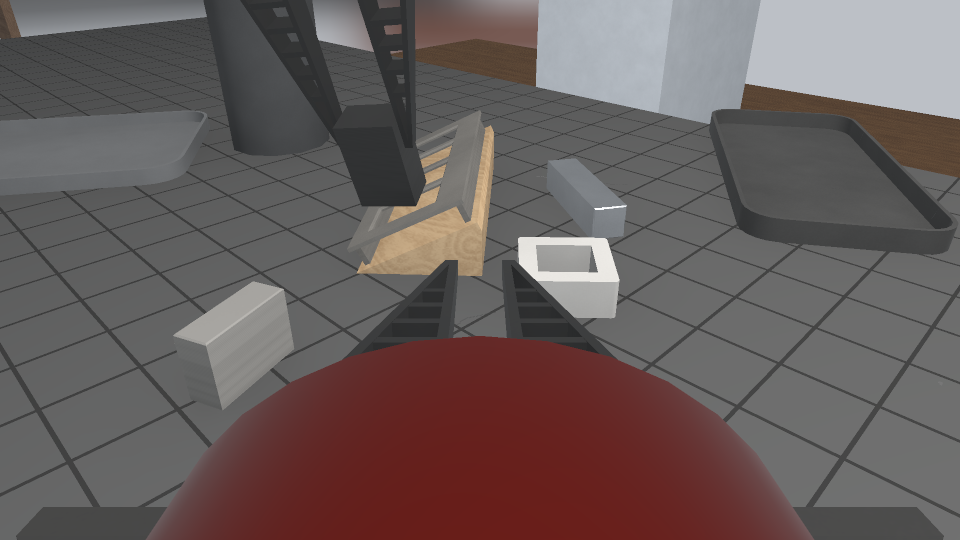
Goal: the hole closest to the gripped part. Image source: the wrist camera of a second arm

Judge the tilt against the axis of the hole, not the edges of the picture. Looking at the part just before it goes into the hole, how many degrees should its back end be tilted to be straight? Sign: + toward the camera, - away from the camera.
-21°
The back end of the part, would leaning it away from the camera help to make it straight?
Yes
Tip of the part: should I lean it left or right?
Right.
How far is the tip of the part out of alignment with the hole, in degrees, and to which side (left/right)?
10 degrees, left
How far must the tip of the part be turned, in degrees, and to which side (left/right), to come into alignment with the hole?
10 degrees, right
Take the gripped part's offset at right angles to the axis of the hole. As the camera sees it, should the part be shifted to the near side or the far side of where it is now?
the far side
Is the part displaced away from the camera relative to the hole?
No
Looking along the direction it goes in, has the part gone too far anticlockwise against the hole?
No
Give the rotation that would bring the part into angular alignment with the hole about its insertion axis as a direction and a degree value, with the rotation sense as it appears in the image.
anticlockwise 14 deg
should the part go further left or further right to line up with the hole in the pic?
further right
